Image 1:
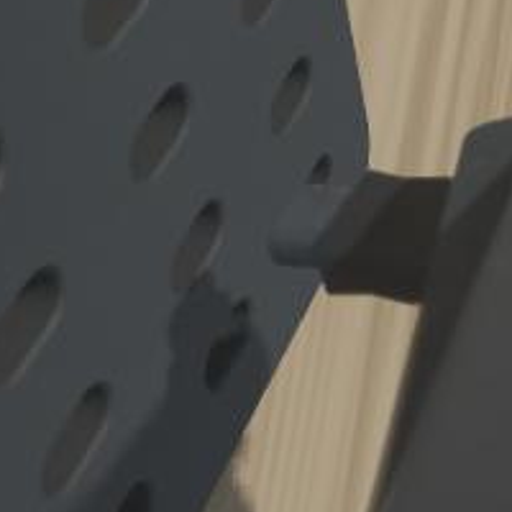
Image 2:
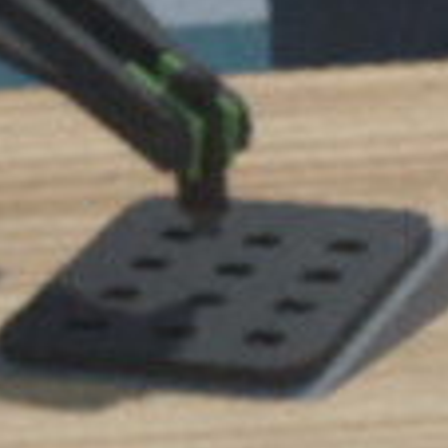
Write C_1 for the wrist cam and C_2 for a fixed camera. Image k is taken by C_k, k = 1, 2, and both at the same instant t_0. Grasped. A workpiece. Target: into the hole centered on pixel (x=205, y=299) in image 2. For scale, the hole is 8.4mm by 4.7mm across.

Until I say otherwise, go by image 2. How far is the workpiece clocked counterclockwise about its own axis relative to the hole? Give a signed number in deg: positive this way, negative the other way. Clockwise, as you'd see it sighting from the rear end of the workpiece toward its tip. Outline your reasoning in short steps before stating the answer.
Across its tip, its midline runs from (190, 231) to (221, 236)
Matched to the hole, that would run from (188, 232) to (223, 235)
So it's rolled about 9° clockwise
So: -9
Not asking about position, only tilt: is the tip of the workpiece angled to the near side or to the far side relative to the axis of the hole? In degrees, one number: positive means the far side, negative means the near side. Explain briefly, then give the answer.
If it were straight, the workpiece would be seen about 66° from end-on
It's seen about 70° from end-on
Its rear end leans 70 - 66 = 4° to the far side, so its tip points to the near side
So: -4
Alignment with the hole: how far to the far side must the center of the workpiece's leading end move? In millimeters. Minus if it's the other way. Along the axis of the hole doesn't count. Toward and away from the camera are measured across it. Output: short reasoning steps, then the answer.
Image 2: tip at (206, 233), hole at (205, 299)
Image 1: tip at (290, 224), hole at (198, 247)
Let g be the gap along the axis, d the offset away from image 2's camera, and s the offset to the right in image 2
s ≈ 2.2 mm
In image 2 it looks 12.3 mm out along the axis: 0.9 g + 0.43 d = 12.3
In image 1 it looks 6.0 mm out along the axis: 0.9 g - 0.44 d + 0.05 s = 6.0
Solving: g = 10.1 mm, d = 7.4 mm
So: -7.4
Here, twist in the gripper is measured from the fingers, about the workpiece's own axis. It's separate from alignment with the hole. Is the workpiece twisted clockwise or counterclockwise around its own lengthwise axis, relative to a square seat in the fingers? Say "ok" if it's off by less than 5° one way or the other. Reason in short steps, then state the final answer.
Across its tip, its midline runs from (190, 231) to (221, 236)
Square in the fingers, that would run from (194, 229) to (217, 238)
So it's rolled about 19° counterclockwise
So: counterclockwise
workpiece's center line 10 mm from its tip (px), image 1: (415, 237)
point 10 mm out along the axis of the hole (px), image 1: (312, 271)
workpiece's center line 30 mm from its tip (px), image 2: (192, 83)
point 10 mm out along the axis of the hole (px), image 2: (197, 252)
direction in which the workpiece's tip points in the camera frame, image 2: [0.03, 0.91, 0.41]
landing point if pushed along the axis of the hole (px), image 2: (214, 281)
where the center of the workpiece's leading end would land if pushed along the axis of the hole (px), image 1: (168, 199)
